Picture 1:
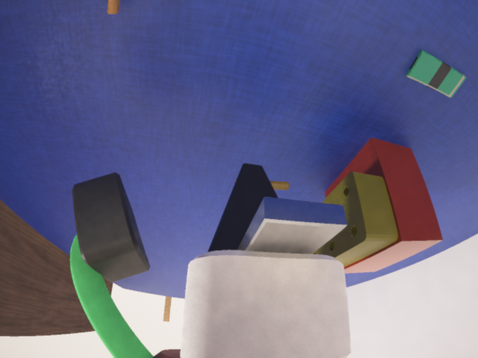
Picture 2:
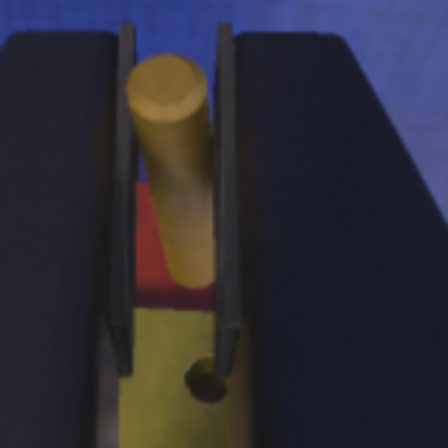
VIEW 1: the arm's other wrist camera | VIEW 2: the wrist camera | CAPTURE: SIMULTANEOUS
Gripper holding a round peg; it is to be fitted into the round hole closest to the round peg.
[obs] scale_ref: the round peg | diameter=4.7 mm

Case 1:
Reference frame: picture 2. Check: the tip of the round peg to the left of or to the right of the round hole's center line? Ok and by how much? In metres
Left, 0.0025 m

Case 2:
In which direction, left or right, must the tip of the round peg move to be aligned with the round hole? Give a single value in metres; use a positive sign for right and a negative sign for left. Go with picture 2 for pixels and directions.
+0.0025

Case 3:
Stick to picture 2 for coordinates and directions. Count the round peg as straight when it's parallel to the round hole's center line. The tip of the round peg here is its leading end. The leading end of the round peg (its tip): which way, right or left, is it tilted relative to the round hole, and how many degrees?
Right, 4.5°

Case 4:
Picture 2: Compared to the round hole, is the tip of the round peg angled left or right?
Right.

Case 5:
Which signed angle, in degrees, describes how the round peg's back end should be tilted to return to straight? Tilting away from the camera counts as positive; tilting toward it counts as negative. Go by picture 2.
+1.9°
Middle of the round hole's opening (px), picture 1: (346, 191)
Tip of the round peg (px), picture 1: (288, 186)
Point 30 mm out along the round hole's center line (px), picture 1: (300, 185)
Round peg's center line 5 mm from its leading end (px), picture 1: (279, 185)
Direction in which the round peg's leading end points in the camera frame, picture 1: [1.00, 0.06, 0.07]
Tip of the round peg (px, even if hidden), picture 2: (195, 264)
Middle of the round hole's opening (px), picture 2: (209, 378)
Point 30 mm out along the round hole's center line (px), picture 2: (222, 292)
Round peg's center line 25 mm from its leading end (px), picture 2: (171, 117)
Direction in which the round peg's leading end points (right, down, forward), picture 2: [0.09, 0.45, 0.89]
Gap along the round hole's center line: 0.0362 m
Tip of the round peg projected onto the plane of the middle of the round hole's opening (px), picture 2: (188, 377)
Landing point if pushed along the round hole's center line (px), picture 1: (344, 193)
